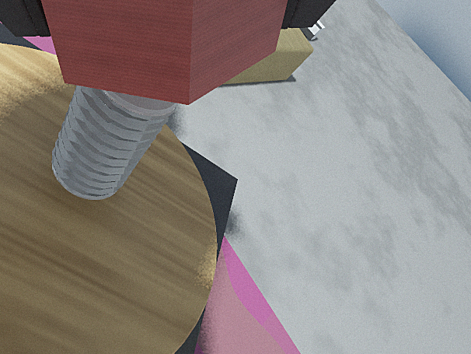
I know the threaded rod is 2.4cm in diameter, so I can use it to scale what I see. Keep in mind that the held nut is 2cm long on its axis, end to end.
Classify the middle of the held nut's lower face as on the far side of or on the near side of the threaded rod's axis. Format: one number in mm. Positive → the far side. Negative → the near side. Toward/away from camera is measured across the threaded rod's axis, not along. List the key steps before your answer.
Bottom at [160, 36], threaded rod at [138, 72]
Gap along the axis ≈ 12.7 mm
Pushed straight on, it lands at [134, 84]
Its miss has a component of 12.7 px to the near side
Scale that way ≈ 2.76 px/mm
Offset = 12.7 / 2.76 = 4.6 mm
Final answer: -4.6
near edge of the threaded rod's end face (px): [123, 99]
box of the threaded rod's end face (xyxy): [92, 35, 179, 109]
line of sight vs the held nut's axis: 63°
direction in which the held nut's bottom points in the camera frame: [0.02, 0.55, 0.83]
